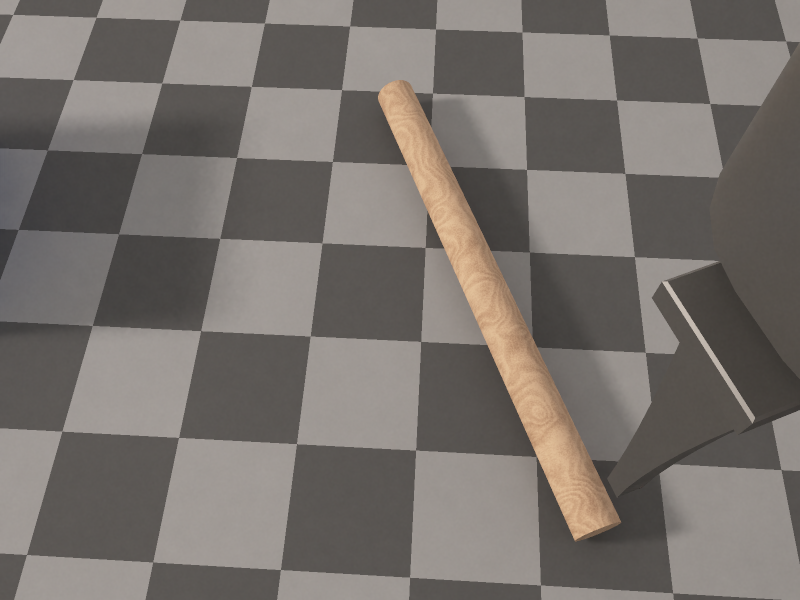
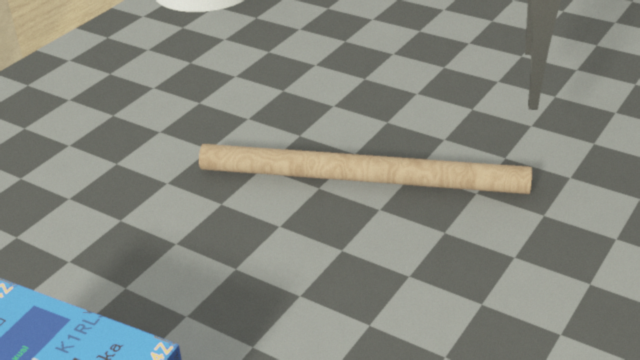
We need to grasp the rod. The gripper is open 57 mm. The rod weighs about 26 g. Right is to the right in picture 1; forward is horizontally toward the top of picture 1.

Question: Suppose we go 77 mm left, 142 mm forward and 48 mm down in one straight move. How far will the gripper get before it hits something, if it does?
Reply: All the way
